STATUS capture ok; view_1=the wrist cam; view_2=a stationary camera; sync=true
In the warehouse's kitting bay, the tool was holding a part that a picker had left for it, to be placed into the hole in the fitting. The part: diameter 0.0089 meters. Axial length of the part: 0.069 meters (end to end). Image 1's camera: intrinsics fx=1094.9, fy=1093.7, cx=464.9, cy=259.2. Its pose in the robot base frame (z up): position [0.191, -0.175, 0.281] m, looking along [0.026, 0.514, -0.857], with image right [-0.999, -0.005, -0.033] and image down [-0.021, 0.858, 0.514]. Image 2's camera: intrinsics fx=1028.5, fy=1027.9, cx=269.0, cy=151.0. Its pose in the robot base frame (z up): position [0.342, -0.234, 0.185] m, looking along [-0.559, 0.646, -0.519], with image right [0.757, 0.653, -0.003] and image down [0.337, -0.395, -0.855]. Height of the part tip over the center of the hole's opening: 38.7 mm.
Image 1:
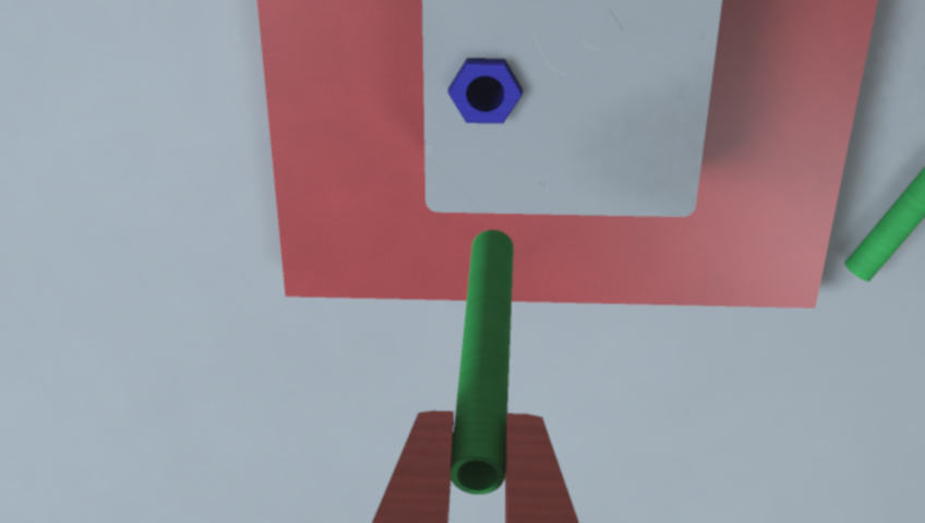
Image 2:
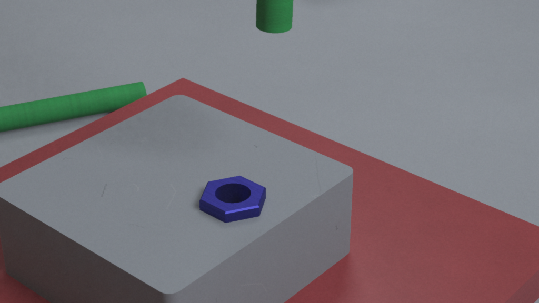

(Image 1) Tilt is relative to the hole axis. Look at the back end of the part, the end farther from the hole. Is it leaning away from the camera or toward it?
Away
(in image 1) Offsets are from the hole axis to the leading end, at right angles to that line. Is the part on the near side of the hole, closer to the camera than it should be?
No
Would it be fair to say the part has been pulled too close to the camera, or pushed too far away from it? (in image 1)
pushed
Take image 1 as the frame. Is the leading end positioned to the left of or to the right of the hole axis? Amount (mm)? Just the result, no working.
right, 3 mm
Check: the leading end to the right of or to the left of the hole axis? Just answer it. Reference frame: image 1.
right
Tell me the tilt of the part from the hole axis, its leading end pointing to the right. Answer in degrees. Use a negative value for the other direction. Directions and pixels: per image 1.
1
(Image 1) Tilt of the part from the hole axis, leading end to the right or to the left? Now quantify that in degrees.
right, 1 degree
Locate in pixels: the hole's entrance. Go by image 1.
[485, 94]
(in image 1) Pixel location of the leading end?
[492, 247]
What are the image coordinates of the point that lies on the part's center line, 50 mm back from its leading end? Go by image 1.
[482, 399]
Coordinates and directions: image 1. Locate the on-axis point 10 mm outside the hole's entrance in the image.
[484, 111]
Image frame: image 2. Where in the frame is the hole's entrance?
[232, 193]
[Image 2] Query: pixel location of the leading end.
[273, 25]
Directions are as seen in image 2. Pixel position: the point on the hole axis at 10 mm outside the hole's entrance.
[232, 159]
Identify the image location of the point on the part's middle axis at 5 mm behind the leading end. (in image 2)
[274, 6]
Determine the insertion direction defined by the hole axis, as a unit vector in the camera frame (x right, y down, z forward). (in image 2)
[0.00, 0.85, 0.52]
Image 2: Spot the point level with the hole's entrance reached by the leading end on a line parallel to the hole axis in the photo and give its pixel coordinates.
[274, 159]
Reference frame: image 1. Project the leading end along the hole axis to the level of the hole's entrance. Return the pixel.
[494, 167]
